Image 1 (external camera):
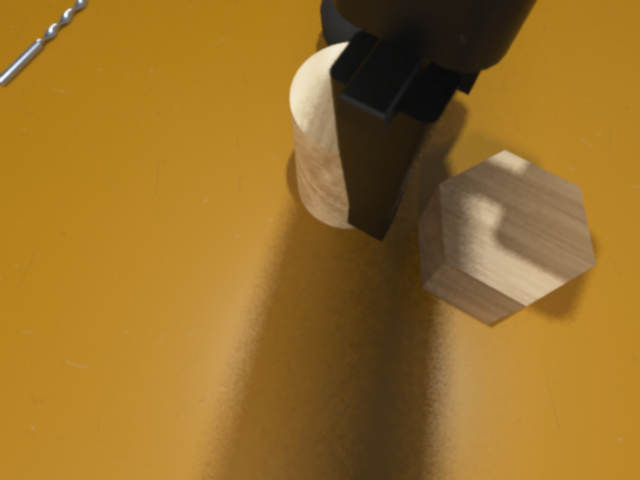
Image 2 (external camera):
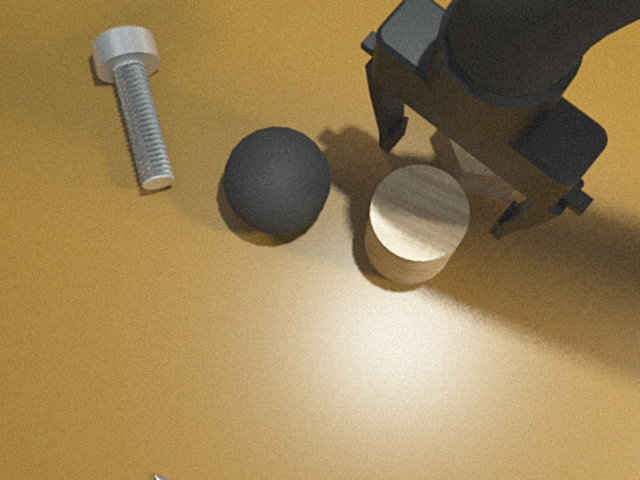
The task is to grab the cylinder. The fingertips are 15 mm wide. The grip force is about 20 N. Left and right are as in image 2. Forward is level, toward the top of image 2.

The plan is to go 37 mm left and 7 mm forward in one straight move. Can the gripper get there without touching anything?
No
